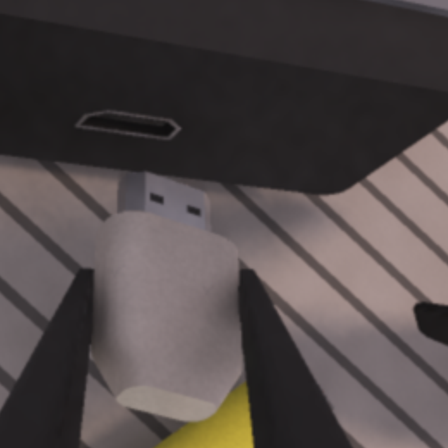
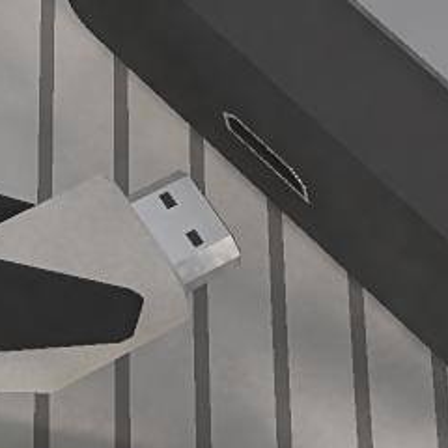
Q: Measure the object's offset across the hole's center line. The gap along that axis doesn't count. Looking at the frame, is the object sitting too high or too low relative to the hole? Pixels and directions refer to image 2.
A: Too low
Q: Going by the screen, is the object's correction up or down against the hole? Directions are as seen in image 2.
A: The correction is up on the screen.
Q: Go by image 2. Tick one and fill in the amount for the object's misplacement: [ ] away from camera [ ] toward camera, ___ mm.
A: Toward camera, 5 mm
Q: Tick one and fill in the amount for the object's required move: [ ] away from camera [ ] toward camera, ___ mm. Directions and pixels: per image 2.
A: Away from camera, 5 mm
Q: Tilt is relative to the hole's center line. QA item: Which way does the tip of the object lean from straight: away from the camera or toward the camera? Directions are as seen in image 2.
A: The tip leans 3° away from the camera.
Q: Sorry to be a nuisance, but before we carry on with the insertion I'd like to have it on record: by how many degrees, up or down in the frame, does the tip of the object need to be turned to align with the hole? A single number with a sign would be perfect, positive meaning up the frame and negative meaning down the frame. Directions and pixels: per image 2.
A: +12°
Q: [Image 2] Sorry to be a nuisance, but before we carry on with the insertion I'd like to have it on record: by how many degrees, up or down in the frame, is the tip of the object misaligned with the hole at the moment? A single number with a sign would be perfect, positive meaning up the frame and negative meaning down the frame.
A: -12°
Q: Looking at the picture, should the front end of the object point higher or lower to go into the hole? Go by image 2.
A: higher
